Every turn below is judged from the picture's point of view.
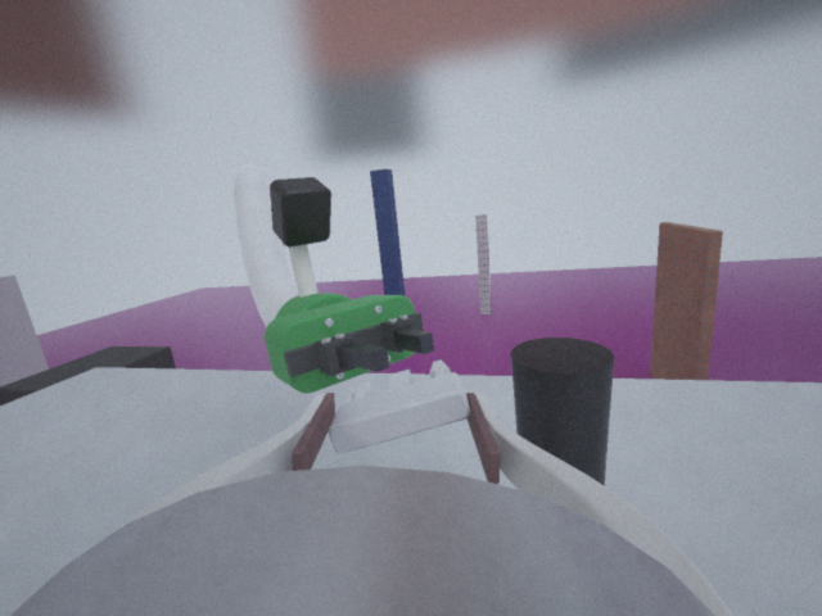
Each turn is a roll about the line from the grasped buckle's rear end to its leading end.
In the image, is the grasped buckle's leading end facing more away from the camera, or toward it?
away

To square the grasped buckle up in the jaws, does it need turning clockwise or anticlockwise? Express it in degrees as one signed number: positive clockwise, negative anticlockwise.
+16
